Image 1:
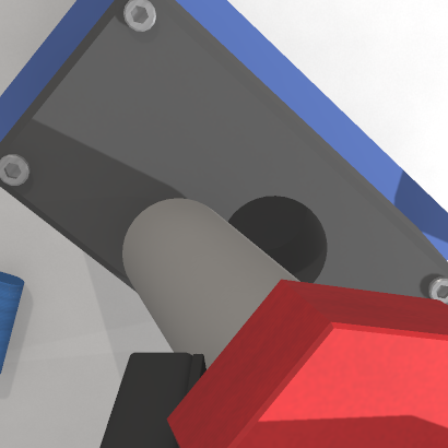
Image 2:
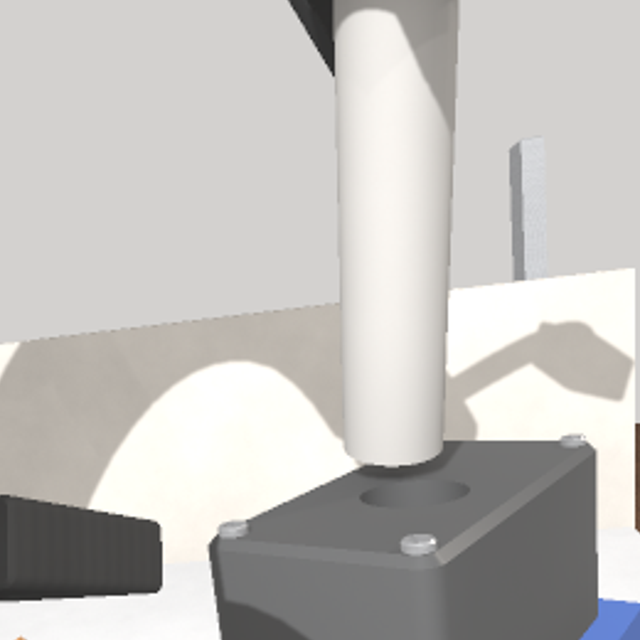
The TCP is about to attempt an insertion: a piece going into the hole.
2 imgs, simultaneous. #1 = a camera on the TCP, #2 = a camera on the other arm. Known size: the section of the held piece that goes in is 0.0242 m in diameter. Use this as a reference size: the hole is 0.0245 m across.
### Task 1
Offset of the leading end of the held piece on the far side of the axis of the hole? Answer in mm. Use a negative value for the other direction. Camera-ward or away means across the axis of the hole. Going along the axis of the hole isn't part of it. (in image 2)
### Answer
+21
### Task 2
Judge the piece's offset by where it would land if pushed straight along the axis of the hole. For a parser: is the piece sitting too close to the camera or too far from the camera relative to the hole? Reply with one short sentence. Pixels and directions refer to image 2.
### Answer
It is too far from the camera.
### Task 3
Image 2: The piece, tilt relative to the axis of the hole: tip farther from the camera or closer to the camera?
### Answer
Farther
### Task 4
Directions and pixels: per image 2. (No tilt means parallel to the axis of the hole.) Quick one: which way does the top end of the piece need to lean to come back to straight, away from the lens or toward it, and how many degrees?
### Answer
Away from the lens, 12°
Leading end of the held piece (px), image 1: (178, 253)
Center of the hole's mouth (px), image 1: (274, 249)
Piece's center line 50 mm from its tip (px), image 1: (237, 320)
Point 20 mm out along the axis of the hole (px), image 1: (280, 273)
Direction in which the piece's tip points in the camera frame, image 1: [-0.37, -0.35, 0.86]
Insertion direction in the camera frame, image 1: [-0.15, -0.39, 0.91]
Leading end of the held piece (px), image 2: (392, 445)
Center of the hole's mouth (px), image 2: (414, 493)
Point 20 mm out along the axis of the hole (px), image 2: (408, 404)
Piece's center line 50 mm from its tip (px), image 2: (394, 233)
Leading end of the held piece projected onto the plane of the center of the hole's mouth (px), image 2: (395, 474)
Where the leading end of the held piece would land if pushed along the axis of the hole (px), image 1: (179, 245)
